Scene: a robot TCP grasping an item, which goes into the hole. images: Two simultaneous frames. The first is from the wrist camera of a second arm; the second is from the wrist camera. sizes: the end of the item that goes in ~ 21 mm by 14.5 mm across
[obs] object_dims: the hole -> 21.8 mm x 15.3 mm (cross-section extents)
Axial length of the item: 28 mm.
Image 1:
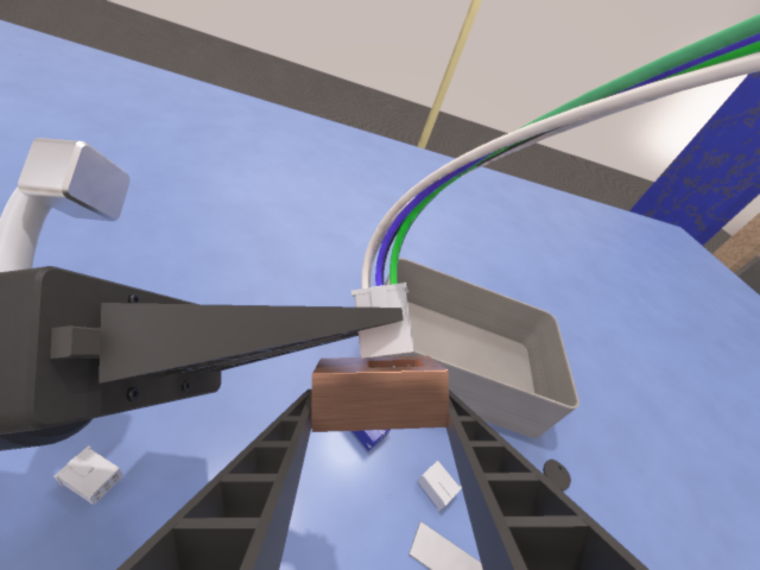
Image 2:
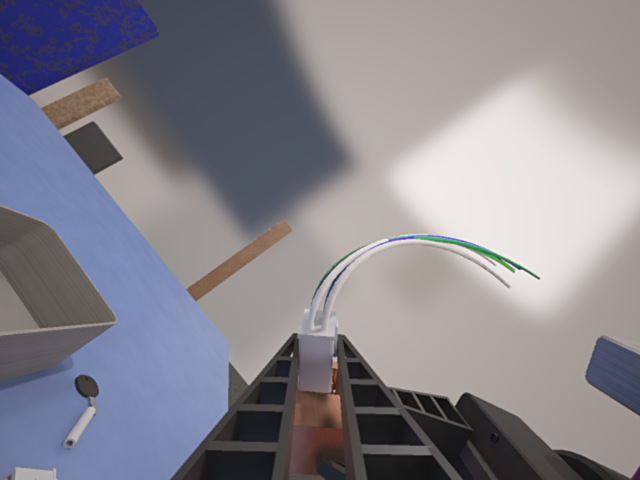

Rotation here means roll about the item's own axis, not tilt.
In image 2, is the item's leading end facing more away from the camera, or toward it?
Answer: Away
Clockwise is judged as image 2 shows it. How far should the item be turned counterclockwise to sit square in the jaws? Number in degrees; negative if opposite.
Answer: 5
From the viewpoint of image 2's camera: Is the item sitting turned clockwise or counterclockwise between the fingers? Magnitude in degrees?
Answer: 5° clockwise
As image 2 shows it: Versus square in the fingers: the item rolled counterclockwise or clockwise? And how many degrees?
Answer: 5° clockwise
